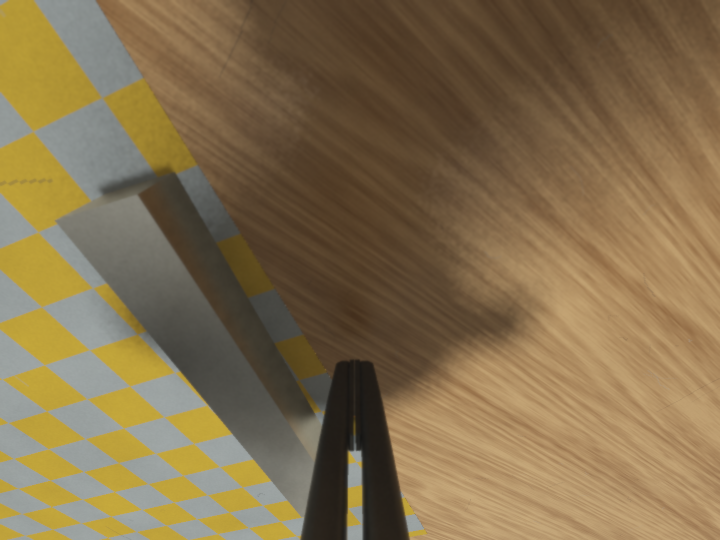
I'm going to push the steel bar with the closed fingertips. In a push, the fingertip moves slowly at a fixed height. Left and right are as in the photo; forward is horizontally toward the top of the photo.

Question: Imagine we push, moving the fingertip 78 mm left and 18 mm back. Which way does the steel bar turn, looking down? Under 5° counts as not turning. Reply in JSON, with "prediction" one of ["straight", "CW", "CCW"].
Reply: {"prediction": "CCW"}

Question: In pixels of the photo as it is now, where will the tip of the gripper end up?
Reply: [107, 409]
